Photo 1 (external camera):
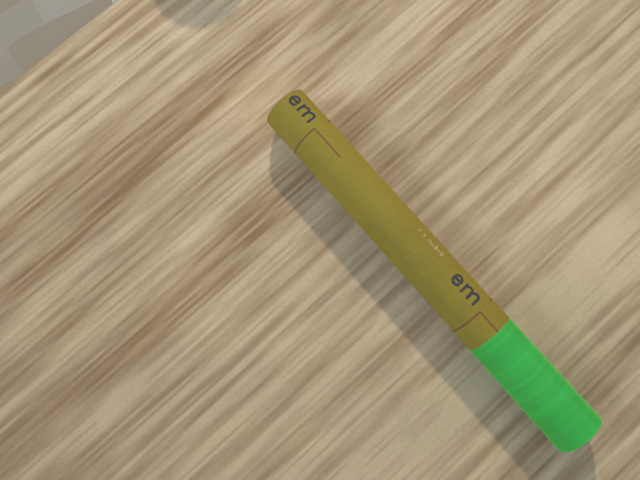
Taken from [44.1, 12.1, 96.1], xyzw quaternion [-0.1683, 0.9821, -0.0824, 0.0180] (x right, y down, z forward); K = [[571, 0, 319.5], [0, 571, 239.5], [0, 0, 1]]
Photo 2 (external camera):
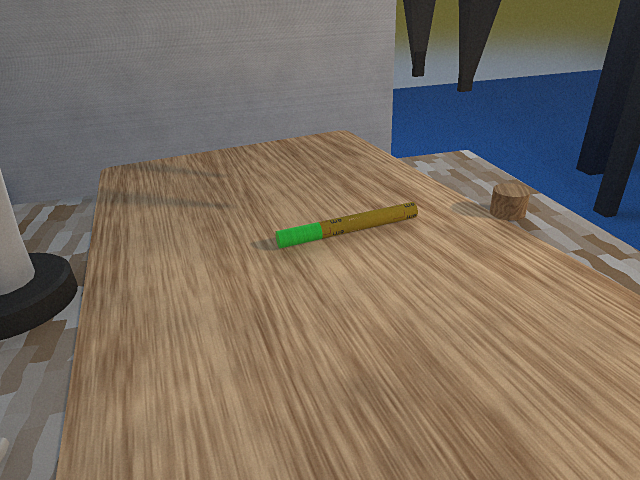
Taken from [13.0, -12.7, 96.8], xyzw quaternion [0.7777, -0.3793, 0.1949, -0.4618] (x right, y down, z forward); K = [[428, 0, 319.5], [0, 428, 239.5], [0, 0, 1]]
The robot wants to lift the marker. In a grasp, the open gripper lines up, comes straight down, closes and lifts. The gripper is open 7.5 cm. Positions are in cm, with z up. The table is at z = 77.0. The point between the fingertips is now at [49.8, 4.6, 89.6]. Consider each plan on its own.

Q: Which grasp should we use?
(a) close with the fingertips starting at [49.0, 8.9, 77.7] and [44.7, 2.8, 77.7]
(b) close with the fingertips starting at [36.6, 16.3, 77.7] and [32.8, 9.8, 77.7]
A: (a)

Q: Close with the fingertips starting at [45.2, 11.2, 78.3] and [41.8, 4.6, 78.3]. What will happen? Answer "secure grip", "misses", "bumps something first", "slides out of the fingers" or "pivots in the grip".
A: slides out of the fingers

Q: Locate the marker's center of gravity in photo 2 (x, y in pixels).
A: [348, 224]

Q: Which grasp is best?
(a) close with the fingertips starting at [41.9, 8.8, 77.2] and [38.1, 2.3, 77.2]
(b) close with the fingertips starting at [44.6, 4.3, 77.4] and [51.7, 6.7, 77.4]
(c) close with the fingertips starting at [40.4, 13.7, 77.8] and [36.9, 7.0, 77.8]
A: (c)

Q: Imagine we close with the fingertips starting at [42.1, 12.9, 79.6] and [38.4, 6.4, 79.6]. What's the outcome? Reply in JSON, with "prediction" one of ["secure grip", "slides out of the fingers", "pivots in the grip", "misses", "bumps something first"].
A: {"prediction": "misses"}

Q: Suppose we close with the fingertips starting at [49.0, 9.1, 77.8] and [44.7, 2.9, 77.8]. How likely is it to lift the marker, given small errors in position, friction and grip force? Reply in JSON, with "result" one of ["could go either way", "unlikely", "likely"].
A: {"result": "likely"}

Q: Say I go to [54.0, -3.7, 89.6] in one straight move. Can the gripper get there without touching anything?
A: Yes

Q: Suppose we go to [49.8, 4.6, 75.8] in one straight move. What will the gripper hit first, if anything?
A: The table
